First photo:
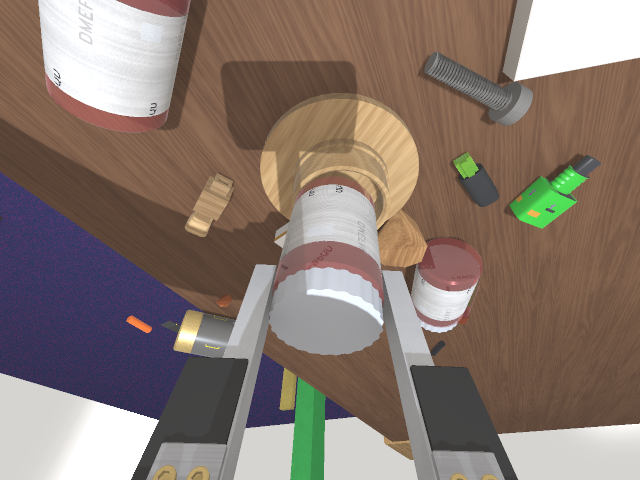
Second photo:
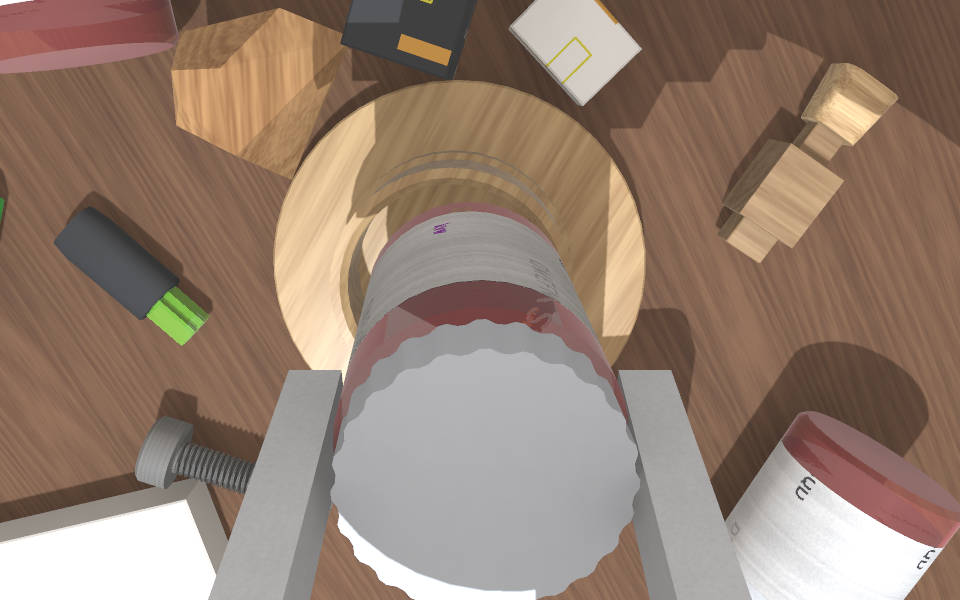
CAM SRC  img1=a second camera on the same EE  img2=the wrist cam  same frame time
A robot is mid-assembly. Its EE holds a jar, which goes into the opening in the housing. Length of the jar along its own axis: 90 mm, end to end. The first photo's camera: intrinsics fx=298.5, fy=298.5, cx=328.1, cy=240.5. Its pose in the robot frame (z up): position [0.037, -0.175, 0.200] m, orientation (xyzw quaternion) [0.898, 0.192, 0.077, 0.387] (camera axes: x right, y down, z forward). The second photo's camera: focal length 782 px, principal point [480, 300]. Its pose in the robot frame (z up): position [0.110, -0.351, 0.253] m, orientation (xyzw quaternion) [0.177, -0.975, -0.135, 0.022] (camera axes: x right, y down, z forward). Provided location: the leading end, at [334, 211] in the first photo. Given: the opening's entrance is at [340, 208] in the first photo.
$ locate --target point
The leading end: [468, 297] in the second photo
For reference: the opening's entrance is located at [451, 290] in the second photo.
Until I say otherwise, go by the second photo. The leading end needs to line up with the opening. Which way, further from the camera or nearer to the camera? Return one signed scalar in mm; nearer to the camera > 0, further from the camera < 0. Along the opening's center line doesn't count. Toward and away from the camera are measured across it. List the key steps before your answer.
The second photo: leading end at [468, 297], opening at [451, 290]
The first photo: leading end at [334, 211], opening at [340, 208]
Let g be the gap along the axis, d the offset away from the second photo's camera, and s the offset to the right in the second photo
s ≈ 4.8 mm
In the second photo it looks 1.1 mm out along the axis: 0.26 g + 0.96 d - 0.04 s = 1.1
In the first photo it looks 1.4 mm out along the axis: 0.65 g - 0.74 d - 0.17 s = 1.4
Solving: g = 3.8 mm, d = 0.3 mm
=> 0.3
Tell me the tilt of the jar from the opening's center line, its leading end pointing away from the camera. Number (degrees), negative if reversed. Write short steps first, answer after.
If it were straight, the jar would be seen about 16° from end-on
It's seen about 21° from end-on
Its tail end leans 21 - 16 = 5° further from the camera, so its leading end points nearer to the camera
=> -5
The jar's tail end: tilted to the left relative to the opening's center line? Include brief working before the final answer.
Leading end at [468, 297]
50 mm back along its center line: [476, 380]
If it were straight, that would be at [463, 359]
The difference has a component of 14.9 px to the right
At about 4.65 px/mm, that's 14.9 / 4.65 = 3.2 mm
Its tail end leans asin(3.2 / 50) = 4° that way, so its leading end points to the left
=> No
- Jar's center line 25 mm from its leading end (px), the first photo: [332, 234]
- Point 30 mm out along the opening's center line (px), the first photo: [341, 240]
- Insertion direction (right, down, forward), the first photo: [0.01, -0.73, 0.69]
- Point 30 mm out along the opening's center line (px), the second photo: [446, 322]
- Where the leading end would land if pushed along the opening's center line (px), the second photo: [468, 293]
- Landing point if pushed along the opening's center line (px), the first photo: [334, 207]
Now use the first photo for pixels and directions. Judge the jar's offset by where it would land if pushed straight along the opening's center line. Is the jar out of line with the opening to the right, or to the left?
left
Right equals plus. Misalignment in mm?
-4.6 mm
